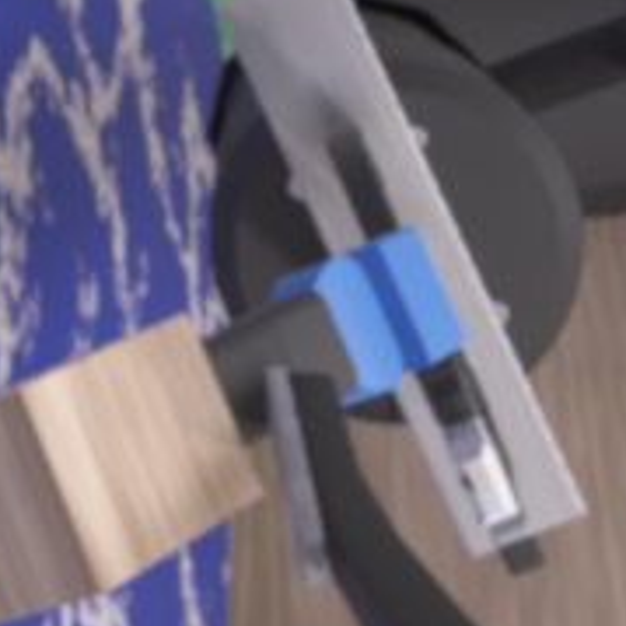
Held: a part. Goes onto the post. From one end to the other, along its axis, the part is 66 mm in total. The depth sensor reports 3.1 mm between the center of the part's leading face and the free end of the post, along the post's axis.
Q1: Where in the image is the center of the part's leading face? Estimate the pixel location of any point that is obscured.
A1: (407, 295)

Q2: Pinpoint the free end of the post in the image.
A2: (484, 486)

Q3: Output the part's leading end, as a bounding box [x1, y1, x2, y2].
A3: [347, 223, 470, 365]

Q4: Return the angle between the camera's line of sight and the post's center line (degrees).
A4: 14

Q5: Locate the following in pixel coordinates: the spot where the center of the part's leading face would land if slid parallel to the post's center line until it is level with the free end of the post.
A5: (406, 291)

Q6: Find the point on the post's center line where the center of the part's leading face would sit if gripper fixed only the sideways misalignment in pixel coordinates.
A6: (486, 493)

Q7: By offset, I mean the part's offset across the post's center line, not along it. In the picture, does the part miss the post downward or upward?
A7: It misses upward in the picture.

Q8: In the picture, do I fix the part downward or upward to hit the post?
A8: Fix it downward in the picture.

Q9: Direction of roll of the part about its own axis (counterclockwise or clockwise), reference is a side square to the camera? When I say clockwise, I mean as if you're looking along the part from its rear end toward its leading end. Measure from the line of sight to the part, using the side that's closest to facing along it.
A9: Clockwise

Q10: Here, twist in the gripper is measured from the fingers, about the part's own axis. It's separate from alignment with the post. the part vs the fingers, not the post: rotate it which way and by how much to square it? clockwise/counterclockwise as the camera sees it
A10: clockwise, 28°

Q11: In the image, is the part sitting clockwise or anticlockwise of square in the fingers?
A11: anticlockwise

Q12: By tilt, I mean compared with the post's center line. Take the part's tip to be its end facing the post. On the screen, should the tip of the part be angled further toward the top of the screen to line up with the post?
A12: No

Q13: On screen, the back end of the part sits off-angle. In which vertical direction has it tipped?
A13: Down
